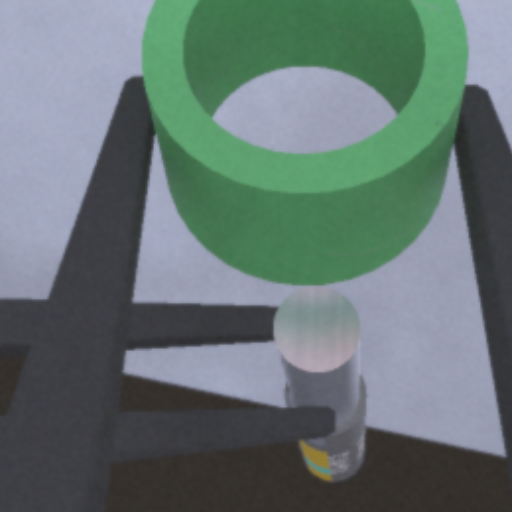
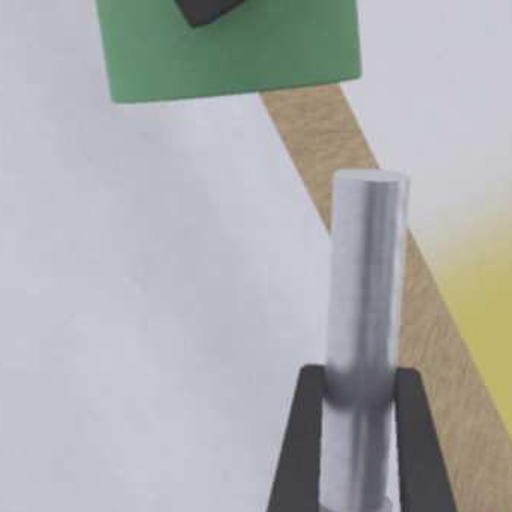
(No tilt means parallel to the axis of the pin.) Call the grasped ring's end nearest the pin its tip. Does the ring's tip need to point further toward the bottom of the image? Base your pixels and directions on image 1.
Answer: No
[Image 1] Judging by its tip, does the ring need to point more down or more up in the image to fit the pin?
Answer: up
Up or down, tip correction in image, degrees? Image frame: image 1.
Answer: Up 7.8°
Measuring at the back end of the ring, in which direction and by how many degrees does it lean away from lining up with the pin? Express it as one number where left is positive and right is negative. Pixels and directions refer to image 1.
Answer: -1.8°
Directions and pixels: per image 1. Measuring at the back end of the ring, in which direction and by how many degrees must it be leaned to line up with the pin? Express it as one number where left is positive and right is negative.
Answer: +1.8°
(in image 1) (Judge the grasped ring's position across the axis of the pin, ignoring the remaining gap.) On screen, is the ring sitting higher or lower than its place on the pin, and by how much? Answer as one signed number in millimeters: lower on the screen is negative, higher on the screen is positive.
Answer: +15 mm
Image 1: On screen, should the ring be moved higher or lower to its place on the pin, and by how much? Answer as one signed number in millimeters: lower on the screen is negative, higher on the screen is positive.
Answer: -15 mm
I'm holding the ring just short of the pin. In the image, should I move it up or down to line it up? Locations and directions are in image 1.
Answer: down
